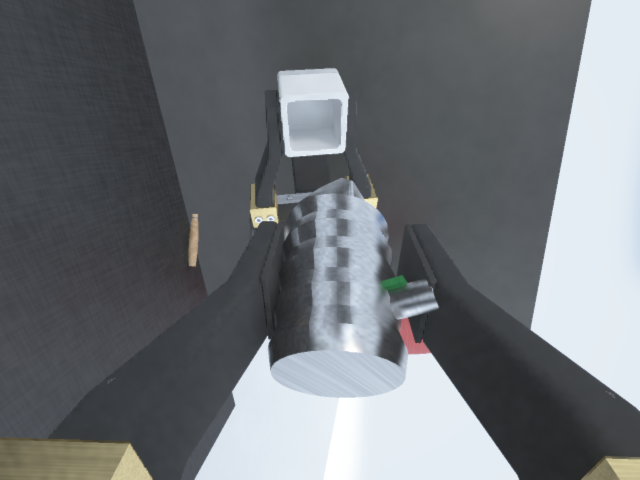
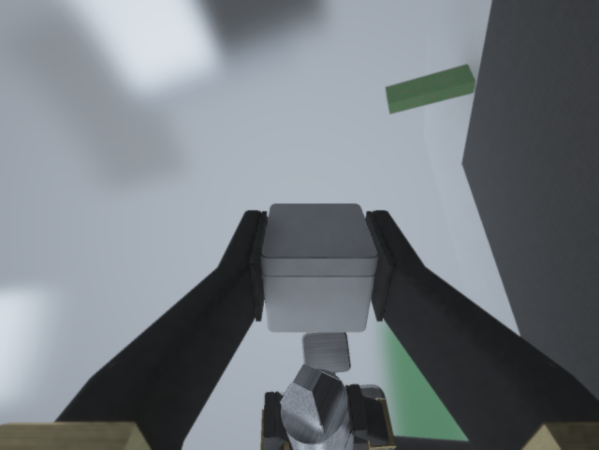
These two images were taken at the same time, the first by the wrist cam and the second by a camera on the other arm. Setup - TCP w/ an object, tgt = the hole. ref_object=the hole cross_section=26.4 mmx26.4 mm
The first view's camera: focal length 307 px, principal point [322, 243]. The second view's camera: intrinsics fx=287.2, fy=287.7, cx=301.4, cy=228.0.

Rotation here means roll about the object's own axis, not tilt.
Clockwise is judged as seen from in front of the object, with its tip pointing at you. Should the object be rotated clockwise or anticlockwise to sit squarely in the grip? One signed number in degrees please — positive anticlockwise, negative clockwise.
31

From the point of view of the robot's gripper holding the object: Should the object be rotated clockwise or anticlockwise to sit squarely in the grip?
clockwise

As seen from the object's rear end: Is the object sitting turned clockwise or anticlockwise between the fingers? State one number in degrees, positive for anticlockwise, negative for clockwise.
31

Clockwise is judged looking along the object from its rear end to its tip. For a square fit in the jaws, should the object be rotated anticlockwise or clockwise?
clockwise
